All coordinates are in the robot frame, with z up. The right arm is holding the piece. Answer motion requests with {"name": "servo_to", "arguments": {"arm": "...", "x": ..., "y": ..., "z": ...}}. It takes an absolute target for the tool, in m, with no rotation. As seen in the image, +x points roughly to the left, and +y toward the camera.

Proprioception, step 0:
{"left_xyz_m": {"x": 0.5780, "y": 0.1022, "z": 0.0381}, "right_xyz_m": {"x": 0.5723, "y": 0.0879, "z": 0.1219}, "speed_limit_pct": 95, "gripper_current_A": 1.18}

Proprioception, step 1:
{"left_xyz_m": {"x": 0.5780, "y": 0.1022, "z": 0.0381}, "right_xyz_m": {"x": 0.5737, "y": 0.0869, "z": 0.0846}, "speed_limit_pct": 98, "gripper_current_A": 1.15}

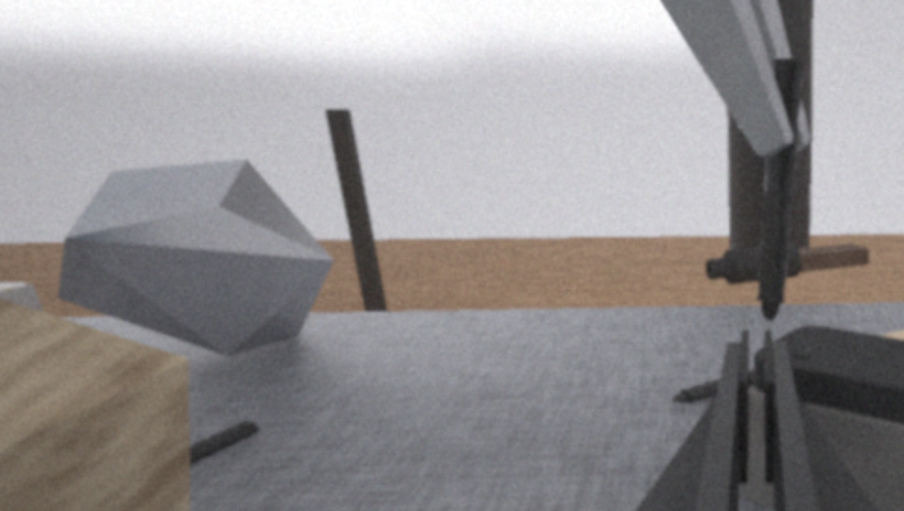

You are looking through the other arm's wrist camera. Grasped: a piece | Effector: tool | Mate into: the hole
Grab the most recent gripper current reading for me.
1.15 A

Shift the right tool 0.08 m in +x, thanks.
{"name": "servo_to", "arguments": {"arm": "right", "x": 0.6537, "y": 0.0869, "z": 0.0846}}
